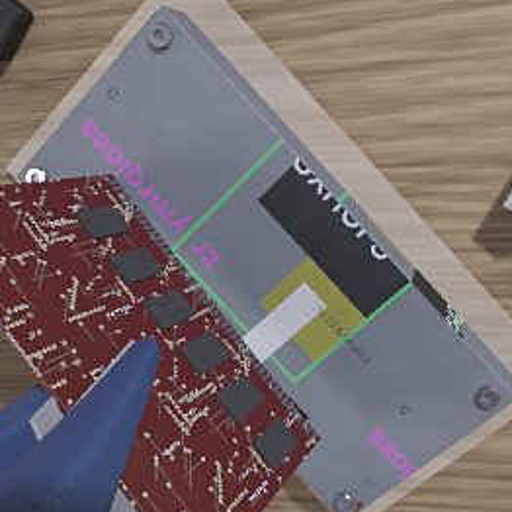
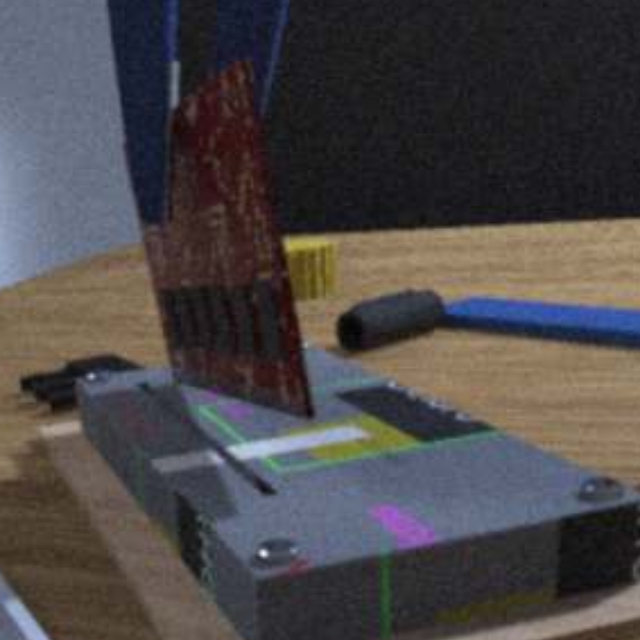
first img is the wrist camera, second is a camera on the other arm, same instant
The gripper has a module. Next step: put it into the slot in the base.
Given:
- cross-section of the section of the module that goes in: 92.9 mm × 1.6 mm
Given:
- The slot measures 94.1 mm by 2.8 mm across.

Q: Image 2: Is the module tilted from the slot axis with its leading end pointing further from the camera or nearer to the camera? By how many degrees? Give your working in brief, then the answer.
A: If it were straight, the module would be seen about 75° from end-on
It's seen about 81° from end-on
Its back end leans 81 - 75 = 6° further from the camera, so its leading end points nearer to the camera
=> nearer, 6°
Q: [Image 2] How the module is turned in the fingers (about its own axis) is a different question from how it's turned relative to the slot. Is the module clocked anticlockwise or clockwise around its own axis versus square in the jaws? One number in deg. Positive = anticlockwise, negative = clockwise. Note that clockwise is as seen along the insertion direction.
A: +27
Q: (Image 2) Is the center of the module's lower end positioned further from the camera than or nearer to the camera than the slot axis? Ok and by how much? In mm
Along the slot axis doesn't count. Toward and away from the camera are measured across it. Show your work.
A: Image 2: leading end at (230, 396), slot at (194, 428)
Image 1: leading end at (212, 305), slot at (196, 303)
Let g be the gap along the axis, d the offset away from image 2's camera, and s the offset to the right in image 2
s ≈ 8.2 mm
In image 2 it looks 5.9 mm out along the axis: 0.96 g + 0.28 d - 0.01 s = 5.9
In image 1 it looks 3.1 mm across the axis (down is positive): -0.98 d + 0.19 s = 3.1
Solving: g = 6.7 mm, d = -1.6 mm
=> nearer, 1.6 mm
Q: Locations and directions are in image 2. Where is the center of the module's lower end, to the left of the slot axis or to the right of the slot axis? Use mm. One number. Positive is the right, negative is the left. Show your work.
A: Leading end at (230, 396), slot at (194, 428)
Gap along the axis ≈ 6.7 mm
Pushed straight in, it lands at (233, 427)
Its miss has a component of 38.6 px to the right
Scale that way ≈ 4.7 px/mm
Offset = 38.6 / 4.7 = 8.2 mm
=> +8.2
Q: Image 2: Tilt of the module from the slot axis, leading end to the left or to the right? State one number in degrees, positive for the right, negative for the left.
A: +7
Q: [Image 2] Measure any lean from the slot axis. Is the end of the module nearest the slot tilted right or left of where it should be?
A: right
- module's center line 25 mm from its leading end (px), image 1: (155, 333)
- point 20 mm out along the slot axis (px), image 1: (163, 328)
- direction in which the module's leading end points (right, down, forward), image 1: [0.32, -0.18, 0.93]
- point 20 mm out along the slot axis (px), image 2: (186, 335)
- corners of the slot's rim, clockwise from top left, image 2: (136, 384), (147, 383), (277, 491), (262, 494)
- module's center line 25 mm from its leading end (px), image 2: (206, 276)
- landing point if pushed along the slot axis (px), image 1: (222, 297)
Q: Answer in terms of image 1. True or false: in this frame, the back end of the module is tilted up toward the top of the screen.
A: True
